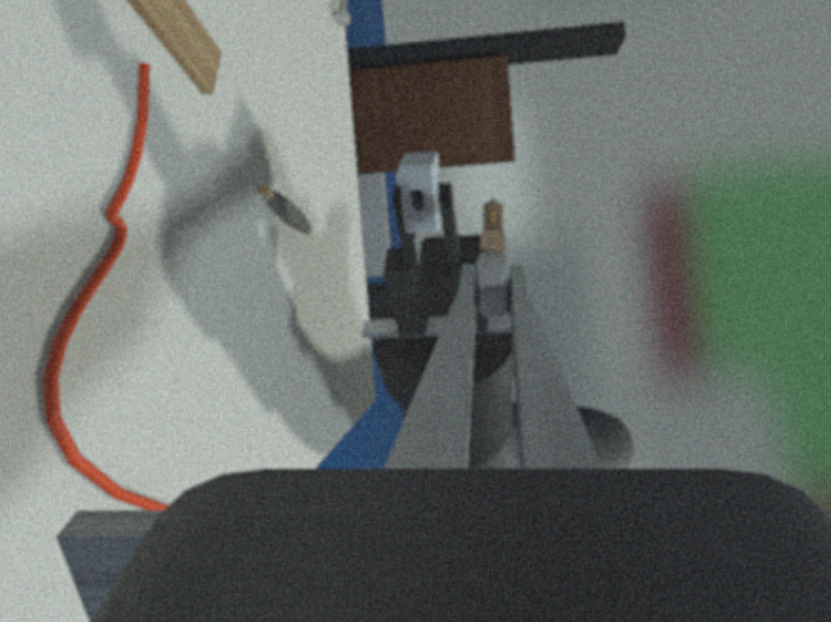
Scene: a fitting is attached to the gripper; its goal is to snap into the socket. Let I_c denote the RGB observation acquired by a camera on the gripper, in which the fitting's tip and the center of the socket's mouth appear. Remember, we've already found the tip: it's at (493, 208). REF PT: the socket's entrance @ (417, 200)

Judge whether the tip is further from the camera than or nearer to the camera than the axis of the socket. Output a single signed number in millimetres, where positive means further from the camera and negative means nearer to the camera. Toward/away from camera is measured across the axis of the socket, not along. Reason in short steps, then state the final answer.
Tip at (493, 208), socket at (417, 200)
Gap along the axis ≈ 11.2 mm
Pushed straight in, it lands at (493, 199)
Its miss has a component of 14.7 px nearer to the camera
Scale that way ≈ 2.17 px/mm
Offset = 14.7 / 2.17 = 6.8 mm
So: -6.8
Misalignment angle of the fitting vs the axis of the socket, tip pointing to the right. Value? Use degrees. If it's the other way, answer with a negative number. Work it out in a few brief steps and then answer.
Tip at (493, 208)
50 mm back along its center line: (493, 256)
If it were straight, that would be at (493, 256)
The difference has a component of 0.0 px to the right
At about 2.92 px/mm, that's 0.0 / 2.92 = 0.0 mm
Its rear end leans asin(0.0 / 50) = 0° that way
So: 0
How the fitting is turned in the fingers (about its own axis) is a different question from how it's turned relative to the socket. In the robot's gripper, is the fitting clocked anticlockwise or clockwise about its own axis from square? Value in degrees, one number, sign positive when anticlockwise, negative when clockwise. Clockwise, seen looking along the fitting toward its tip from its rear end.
0
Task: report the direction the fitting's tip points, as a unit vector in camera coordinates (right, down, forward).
[0.00, -0.39, 0.92]
